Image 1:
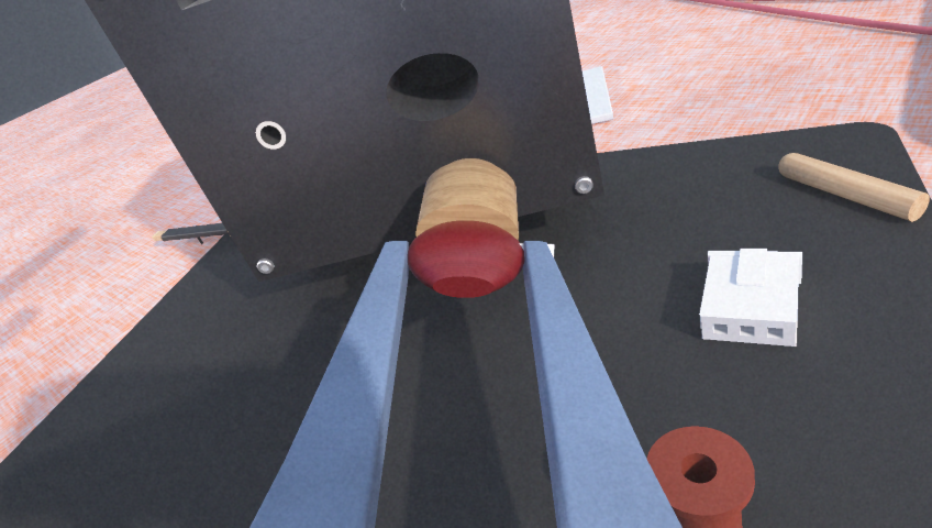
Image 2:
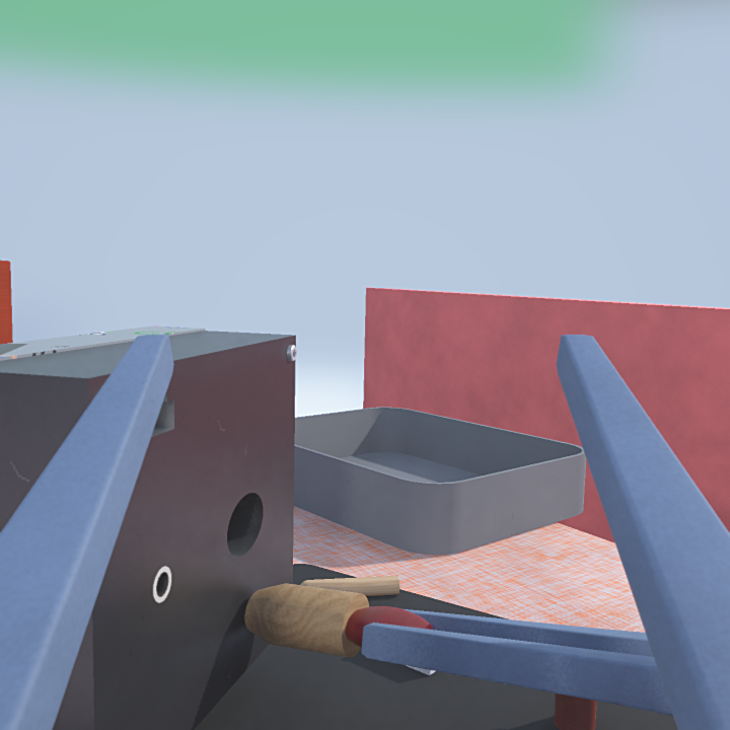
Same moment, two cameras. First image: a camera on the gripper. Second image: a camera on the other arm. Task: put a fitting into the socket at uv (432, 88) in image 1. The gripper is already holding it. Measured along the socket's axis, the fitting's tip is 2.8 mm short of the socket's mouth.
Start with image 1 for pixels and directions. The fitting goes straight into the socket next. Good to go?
No. Swing the fitting's tail end 2.6 deg right, pivoting on its tip. Roll it 16.3 deg counterclockwise, as seen from its tail end. Move the fitting 12 mm left and 25 mm toward the camera. Then guide it straight in.
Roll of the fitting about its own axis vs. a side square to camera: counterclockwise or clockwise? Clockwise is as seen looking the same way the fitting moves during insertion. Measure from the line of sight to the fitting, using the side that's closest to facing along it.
Counterclockwise
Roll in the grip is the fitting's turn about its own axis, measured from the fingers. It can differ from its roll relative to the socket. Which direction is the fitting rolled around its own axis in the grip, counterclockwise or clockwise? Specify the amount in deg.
0.0 deg
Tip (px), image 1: [471, 177]
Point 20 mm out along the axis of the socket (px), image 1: [429, 116]
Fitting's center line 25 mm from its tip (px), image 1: [468, 222]
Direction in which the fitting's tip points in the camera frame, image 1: [0.04, -0.57, 0.82]
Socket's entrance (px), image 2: [246, 524]
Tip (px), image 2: [258, 610]
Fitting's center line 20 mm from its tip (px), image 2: [320, 619]
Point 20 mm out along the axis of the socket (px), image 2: [310, 531]
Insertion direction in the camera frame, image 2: [-0.96, -0.06, 0.27]
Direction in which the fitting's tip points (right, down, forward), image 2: [-0.95, -0.04, 0.31]
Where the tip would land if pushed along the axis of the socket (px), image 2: [249, 609]
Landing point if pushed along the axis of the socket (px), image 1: [471, 173]
